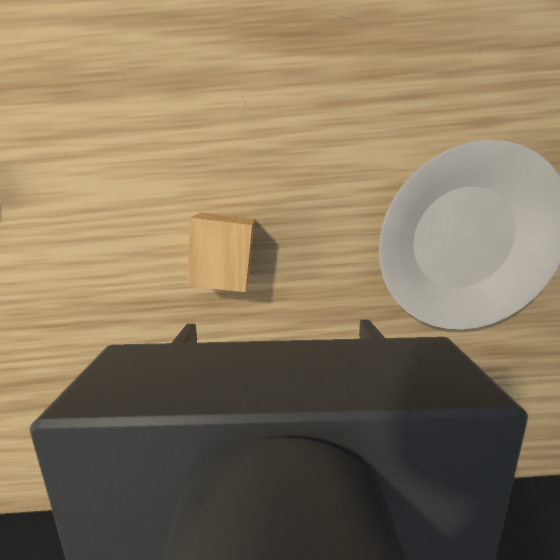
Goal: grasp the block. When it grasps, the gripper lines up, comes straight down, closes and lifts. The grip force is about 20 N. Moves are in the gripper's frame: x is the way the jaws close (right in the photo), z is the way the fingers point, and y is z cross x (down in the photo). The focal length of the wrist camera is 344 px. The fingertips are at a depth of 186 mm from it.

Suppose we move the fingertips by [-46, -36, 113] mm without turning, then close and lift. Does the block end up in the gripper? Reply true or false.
true

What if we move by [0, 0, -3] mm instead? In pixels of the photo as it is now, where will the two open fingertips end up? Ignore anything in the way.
[195, 334] and [360, 331]

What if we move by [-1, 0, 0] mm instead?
[194, 332] and [357, 328]
